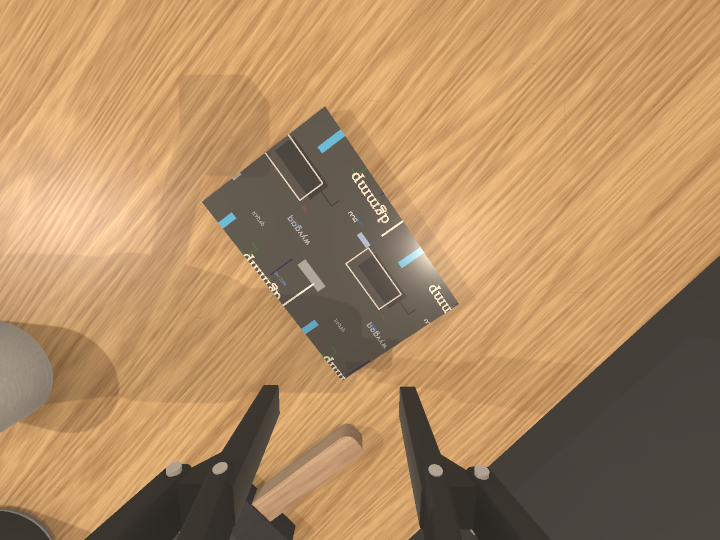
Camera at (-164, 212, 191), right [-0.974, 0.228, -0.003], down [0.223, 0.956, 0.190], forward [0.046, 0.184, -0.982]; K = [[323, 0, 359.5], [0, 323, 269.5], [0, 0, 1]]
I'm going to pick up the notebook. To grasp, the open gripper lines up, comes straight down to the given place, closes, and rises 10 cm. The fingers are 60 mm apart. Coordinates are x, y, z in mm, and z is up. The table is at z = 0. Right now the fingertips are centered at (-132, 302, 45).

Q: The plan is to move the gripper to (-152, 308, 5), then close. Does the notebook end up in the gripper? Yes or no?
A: No
